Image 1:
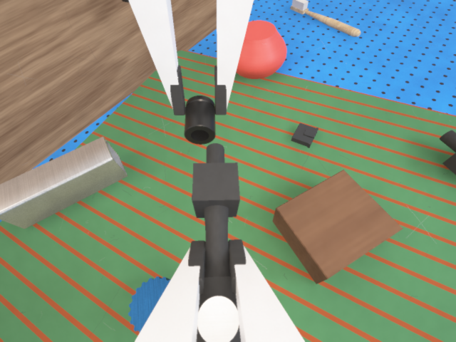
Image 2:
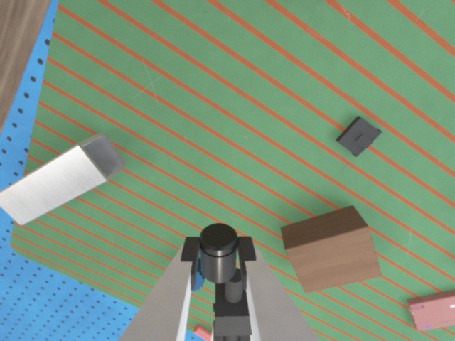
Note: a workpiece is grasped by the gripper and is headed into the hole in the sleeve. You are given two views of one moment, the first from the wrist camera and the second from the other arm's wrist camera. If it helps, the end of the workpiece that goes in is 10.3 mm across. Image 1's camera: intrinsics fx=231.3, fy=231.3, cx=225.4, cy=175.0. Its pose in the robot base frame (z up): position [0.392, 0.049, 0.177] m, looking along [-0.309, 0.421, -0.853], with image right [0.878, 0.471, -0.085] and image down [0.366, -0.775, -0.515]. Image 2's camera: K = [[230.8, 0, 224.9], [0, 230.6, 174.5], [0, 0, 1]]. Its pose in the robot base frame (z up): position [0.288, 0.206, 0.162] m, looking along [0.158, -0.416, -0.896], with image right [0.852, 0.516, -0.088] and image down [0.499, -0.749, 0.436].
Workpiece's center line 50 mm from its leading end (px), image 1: [216, 235]
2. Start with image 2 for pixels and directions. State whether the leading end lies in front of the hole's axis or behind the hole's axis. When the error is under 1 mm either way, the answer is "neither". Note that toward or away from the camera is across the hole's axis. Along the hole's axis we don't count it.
Behind
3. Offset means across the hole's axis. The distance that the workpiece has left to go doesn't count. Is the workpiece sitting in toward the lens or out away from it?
out
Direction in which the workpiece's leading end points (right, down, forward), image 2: [0.02, -0.87, -0.49]
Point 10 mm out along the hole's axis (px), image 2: [218, 280]
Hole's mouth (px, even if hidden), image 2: [218, 268]
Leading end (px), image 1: [215, 148]
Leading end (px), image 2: [234, 274]
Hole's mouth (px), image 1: [199, 135]
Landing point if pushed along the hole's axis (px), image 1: [215, 137]
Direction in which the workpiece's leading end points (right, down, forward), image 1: [-0.04, -0.88, 0.47]
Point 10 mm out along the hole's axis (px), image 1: [199, 150]
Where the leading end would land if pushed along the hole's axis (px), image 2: [235, 265]
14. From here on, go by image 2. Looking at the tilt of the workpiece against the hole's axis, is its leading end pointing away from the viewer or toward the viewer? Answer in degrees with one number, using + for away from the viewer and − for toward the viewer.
0
